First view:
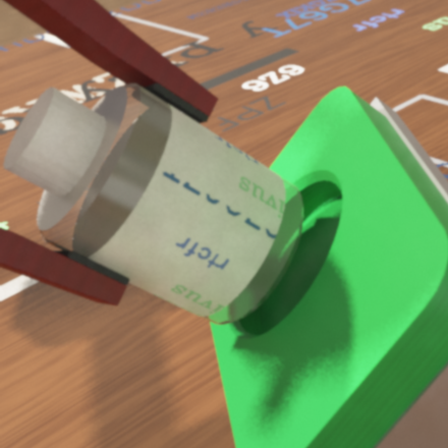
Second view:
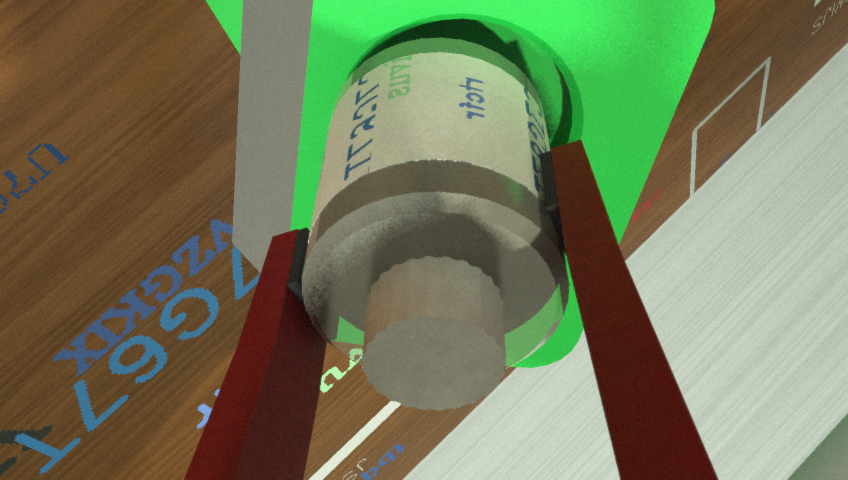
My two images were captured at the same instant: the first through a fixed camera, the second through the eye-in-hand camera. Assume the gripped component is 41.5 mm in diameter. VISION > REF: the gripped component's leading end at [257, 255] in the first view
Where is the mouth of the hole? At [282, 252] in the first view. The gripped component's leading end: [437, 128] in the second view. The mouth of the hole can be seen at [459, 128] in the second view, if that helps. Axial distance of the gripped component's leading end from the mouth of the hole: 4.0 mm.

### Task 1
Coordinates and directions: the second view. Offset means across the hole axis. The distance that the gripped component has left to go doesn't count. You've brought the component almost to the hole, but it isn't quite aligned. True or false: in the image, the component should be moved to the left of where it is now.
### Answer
False
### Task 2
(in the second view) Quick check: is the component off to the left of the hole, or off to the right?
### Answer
It's off to the left.
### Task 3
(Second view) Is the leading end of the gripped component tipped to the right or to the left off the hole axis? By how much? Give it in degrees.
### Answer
Left, 1°
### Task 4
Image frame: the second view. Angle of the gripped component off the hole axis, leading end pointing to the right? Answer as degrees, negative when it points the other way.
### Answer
-1
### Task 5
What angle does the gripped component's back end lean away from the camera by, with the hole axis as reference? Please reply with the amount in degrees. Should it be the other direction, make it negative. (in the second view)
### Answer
+1
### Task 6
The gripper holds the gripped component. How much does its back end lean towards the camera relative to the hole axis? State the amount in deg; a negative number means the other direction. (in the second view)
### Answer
-1
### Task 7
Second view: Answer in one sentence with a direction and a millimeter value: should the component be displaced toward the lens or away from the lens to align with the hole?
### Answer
It should be displaced 2.4 mm away from the lens.
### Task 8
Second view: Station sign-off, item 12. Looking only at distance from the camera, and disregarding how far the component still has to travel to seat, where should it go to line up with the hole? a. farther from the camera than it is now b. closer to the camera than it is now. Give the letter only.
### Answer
a
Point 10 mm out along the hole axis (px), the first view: [249, 234]
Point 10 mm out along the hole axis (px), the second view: [459, 156]
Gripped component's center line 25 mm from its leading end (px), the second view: [436, 210]
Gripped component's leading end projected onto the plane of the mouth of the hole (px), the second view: [438, 117]
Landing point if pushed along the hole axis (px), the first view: [270, 262]
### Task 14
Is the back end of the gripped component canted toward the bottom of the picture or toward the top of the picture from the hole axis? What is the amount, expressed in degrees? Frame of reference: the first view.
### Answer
0°
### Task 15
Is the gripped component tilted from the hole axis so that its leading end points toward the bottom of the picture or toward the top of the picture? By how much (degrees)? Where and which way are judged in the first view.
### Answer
0°
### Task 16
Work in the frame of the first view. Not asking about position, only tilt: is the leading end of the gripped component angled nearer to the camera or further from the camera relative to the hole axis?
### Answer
Further
